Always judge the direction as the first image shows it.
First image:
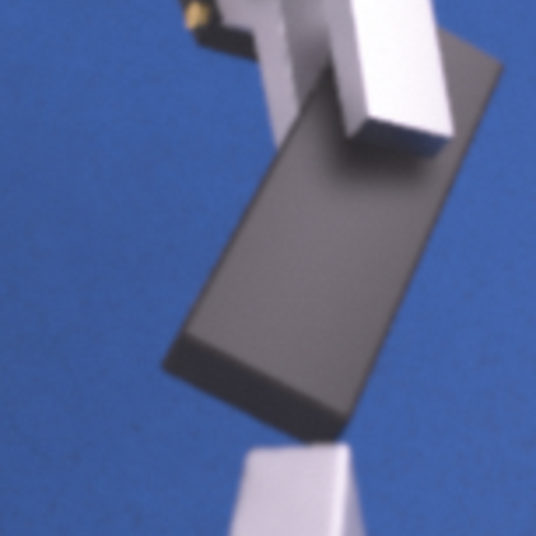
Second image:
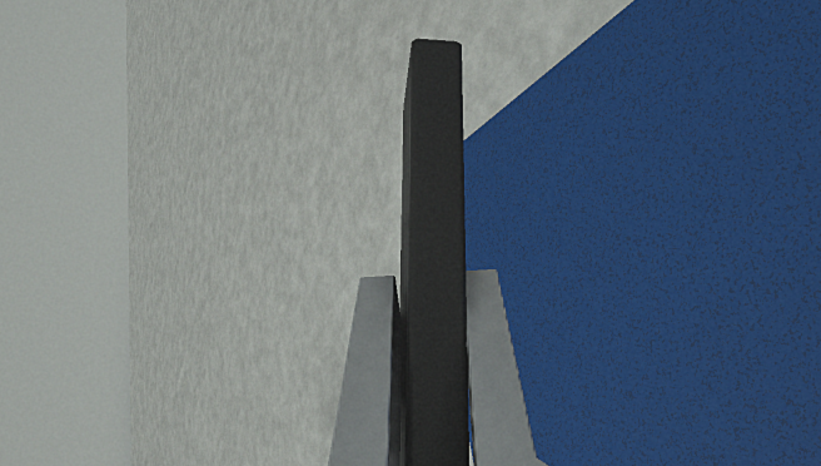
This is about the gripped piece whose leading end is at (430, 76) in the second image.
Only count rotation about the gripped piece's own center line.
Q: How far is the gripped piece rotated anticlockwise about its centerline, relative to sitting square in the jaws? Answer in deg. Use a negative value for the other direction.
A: +9
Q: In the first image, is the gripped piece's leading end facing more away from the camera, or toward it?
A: Toward
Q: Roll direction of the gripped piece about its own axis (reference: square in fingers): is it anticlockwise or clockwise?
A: Anticlockwise
